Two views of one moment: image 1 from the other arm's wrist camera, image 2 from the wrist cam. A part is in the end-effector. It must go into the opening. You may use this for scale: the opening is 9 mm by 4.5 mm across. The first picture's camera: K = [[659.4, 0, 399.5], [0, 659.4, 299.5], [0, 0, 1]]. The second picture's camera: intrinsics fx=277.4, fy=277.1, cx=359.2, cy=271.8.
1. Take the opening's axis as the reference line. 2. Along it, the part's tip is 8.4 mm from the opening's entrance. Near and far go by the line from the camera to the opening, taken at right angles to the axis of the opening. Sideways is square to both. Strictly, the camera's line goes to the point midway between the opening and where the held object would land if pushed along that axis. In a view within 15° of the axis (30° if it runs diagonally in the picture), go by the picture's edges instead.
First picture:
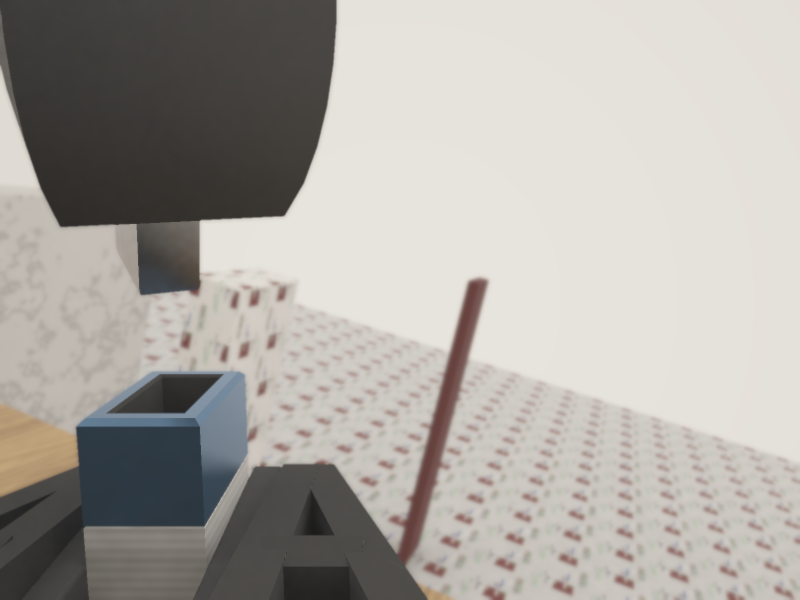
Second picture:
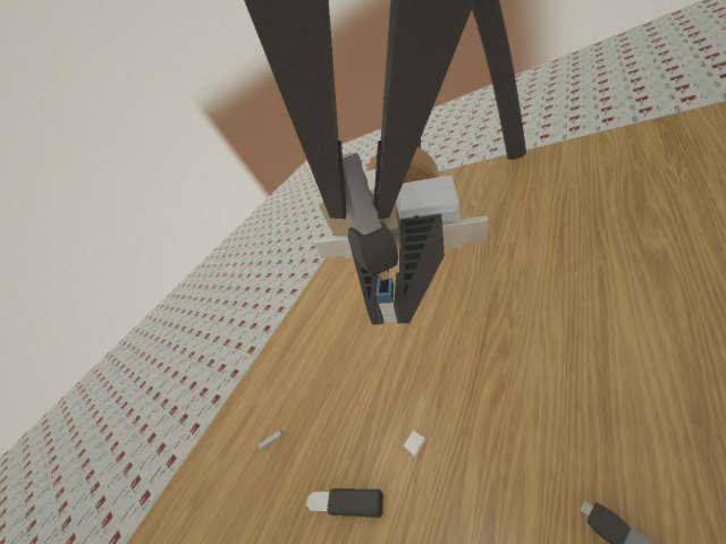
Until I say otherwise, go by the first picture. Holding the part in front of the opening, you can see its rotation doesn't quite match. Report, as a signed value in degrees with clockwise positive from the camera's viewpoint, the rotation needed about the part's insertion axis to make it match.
+31.7 degrees

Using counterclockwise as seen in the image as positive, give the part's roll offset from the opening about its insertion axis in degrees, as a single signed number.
31.7

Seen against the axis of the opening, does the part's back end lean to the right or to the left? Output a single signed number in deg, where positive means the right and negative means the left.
1.4

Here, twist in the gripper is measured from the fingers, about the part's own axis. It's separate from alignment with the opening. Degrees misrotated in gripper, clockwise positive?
-19.4°

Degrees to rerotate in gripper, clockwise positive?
+19.4°

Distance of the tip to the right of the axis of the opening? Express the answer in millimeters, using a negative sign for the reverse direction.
-0.5

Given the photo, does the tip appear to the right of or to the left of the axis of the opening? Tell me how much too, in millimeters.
0.5 mm left

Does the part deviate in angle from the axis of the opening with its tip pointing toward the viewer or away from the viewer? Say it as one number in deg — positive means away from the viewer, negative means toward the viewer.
15.8

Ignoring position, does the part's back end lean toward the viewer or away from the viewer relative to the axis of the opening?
toward

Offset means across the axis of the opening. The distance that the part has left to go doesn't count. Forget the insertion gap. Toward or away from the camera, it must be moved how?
Toward the camera

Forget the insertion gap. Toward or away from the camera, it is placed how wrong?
Too far away from the camera
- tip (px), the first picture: [156, 271]
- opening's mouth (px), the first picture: [171, 391]
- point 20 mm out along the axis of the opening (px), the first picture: [154, 97]
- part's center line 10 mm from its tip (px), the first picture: [151, 126]
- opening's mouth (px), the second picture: [383, 285]
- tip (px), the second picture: [382, 276]
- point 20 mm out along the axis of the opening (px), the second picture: [375, 257]
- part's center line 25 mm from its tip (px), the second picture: [367, 230]
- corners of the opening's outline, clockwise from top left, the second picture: [380, 279], [388, 279], [387, 291], [379, 292]
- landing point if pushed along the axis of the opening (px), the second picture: [385, 287]
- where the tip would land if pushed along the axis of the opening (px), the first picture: [162, 386]

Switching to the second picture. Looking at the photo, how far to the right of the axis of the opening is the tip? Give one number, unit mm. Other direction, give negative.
0.7
